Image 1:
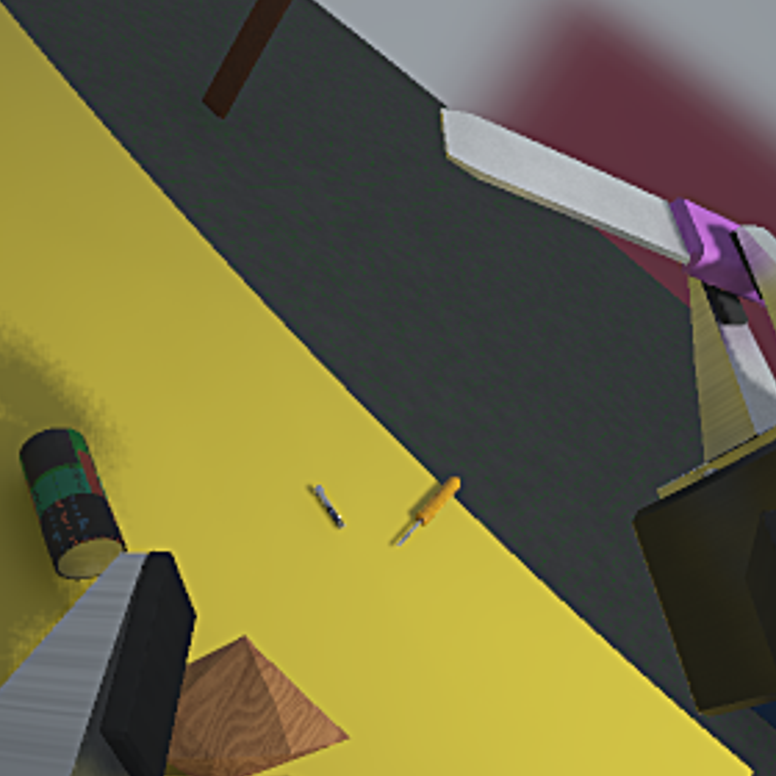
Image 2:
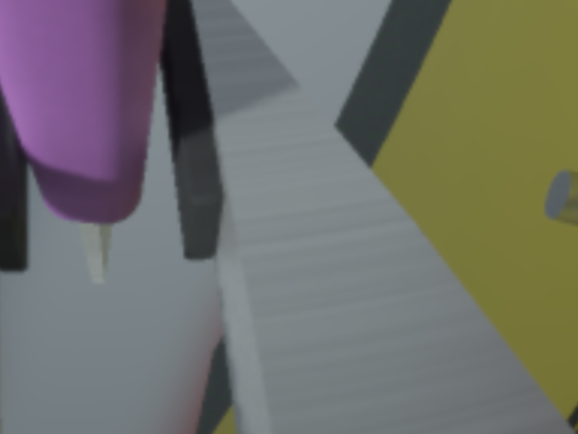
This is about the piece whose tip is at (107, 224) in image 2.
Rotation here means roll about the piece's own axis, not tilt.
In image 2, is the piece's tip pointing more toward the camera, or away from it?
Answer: Away
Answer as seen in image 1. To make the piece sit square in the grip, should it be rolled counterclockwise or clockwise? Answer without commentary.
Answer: Clockwise
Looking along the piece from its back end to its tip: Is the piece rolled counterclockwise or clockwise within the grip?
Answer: Clockwise
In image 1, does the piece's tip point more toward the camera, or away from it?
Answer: Toward
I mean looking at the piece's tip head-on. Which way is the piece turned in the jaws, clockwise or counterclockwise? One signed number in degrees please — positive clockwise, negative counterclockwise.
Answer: -10.3
